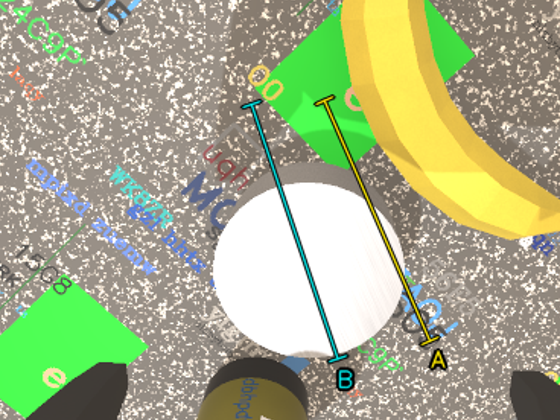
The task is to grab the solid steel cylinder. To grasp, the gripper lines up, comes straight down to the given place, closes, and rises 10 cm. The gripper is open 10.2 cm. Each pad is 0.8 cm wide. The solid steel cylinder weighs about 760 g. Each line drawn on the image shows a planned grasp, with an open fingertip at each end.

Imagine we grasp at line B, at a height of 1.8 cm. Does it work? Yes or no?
Yes
